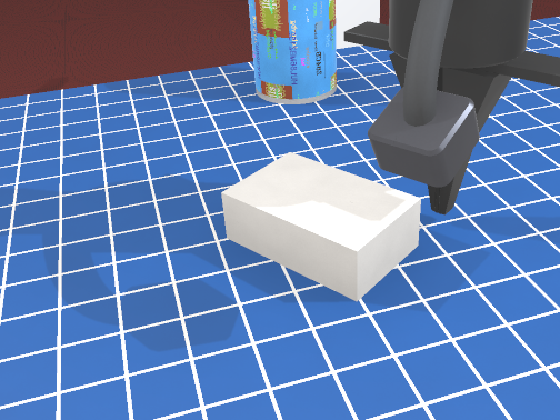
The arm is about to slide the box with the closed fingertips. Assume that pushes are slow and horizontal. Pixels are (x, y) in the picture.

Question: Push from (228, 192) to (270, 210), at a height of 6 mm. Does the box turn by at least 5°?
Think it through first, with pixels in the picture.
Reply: In the picture, it goes mostly right.
The center of mass is at (320, 219). Projected to the push's height, it's at (320, 233).
The push's line passes through the center of mass.
Pushing right, through the center of mass, slides it with almost no turn.
Answer: No.
